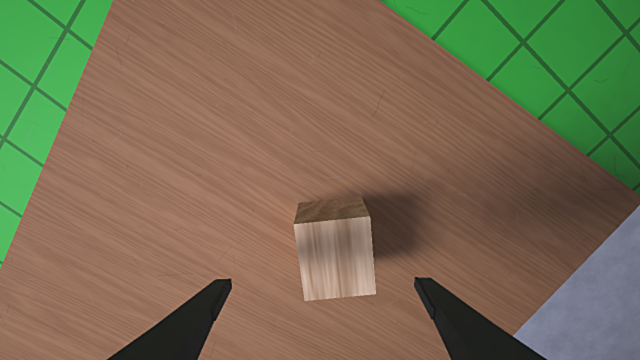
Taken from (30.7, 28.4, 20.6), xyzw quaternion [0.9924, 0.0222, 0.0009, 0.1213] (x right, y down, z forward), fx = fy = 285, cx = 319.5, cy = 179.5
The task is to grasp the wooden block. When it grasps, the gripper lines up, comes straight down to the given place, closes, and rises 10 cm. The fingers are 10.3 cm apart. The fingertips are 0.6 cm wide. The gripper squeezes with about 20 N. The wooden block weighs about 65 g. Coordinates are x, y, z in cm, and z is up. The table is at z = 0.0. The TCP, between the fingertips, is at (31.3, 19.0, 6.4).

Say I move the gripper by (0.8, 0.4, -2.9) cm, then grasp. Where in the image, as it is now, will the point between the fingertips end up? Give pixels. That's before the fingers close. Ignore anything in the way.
(335, 251)

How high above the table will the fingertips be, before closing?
3.4 cm

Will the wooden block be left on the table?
No
